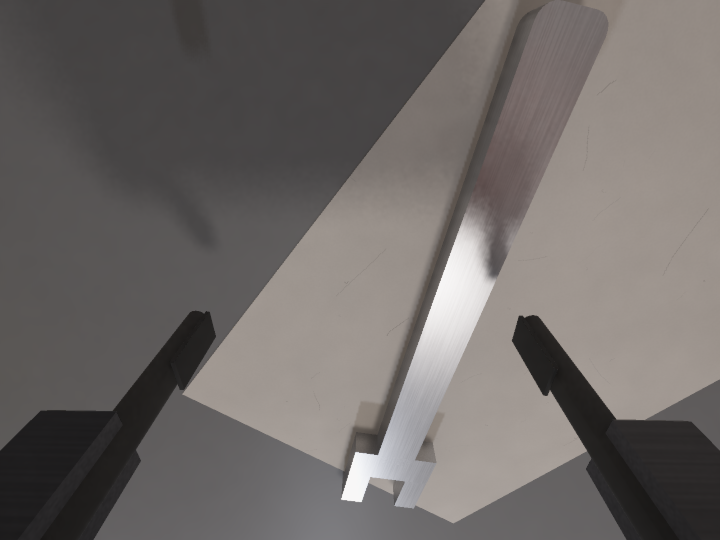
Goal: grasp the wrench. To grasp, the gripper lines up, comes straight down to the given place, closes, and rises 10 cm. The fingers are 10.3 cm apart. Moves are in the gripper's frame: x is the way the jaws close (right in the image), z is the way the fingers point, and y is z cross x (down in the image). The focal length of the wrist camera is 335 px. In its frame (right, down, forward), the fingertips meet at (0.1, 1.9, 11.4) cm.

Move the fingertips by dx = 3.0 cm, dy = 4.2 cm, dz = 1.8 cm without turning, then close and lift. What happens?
The fingers miss it, and close on air.
